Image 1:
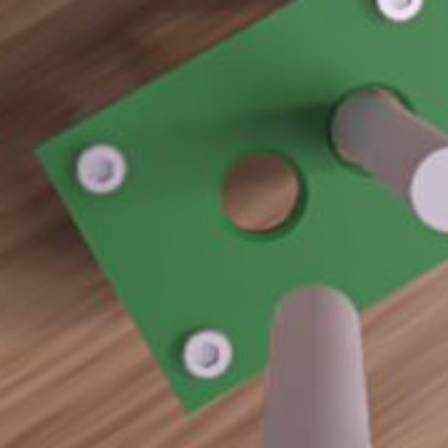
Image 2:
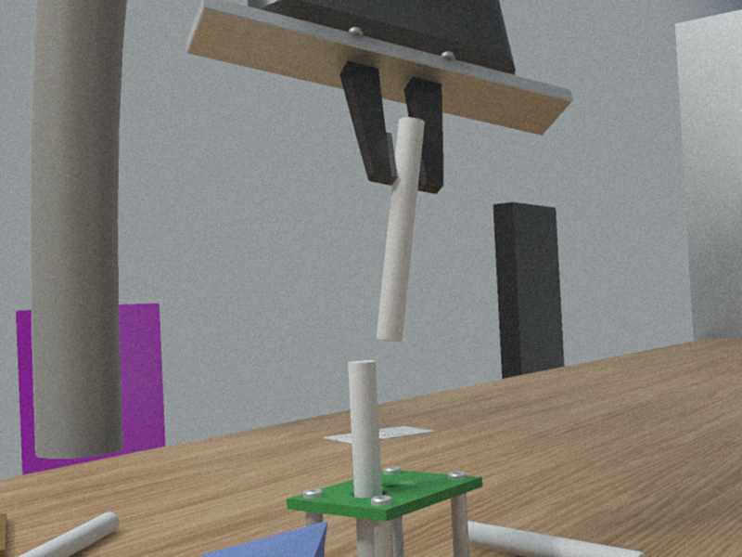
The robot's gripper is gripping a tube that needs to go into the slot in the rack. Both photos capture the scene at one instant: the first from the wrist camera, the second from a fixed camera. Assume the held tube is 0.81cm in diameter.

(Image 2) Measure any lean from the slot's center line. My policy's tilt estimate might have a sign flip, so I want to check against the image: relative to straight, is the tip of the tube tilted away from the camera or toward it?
The tip is tilted toward the camera.
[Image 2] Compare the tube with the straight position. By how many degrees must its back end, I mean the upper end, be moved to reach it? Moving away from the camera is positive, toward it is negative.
-4°
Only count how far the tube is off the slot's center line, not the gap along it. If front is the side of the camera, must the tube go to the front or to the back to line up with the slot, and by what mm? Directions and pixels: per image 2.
To the front, 4 mm.
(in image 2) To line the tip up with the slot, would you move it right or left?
Right
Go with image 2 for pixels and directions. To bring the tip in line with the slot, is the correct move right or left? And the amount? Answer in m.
Right, 0.001 m
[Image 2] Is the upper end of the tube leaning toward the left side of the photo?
No
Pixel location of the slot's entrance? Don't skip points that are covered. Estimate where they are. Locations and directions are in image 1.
[261, 195]
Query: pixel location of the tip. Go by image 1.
[314, 325]
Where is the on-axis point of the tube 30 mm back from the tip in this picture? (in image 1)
[314, 433]
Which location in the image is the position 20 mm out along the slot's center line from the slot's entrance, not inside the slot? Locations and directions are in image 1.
[287, 230]
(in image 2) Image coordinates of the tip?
[389, 340]
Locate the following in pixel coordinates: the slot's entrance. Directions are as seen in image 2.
[398, 484]
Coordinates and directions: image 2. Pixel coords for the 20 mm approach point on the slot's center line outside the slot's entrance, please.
[395, 418]
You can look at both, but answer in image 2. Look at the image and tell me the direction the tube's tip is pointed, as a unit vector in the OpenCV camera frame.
[-0.10, 0.99, -0.09]
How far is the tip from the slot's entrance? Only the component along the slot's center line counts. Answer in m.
0.043 m
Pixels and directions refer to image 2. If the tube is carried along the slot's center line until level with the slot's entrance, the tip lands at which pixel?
[396, 481]
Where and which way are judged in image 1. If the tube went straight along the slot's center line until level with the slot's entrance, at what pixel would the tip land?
[251, 228]
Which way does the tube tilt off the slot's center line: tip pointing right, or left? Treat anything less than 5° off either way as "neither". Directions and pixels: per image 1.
Right
